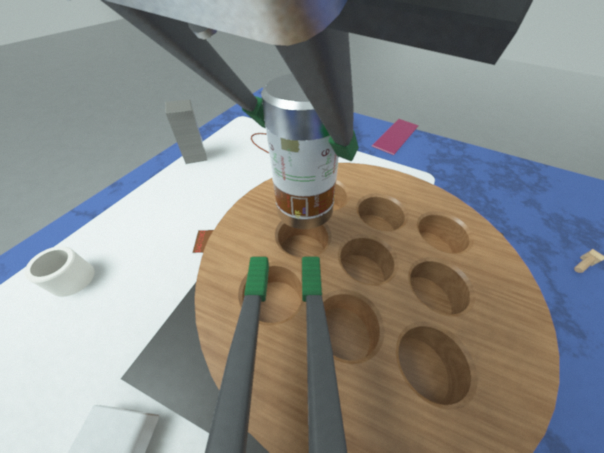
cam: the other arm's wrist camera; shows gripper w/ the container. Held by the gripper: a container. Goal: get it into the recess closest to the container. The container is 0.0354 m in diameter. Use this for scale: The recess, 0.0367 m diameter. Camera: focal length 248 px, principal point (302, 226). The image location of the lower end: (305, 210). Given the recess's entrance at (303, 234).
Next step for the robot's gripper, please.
Swing the container's top 4° to the right, pivoting on its lower end. Then slide it straight in.
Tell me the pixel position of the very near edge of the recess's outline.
(301, 255)
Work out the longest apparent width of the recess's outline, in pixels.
51 px
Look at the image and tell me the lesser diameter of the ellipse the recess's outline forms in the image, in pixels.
40 px
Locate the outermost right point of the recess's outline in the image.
(328, 236)
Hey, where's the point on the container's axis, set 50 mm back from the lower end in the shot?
(304, 137)
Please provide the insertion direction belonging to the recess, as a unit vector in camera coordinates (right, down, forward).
[-0.04, 0.63, 0.77]
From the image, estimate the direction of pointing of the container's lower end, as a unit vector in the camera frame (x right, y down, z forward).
[0.02, 0.66, 0.75]
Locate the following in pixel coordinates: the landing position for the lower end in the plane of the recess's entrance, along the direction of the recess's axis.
(303, 234)
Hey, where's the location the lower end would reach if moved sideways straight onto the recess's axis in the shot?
(305, 210)
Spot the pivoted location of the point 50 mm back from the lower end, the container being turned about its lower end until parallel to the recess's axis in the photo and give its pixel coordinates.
(310, 138)
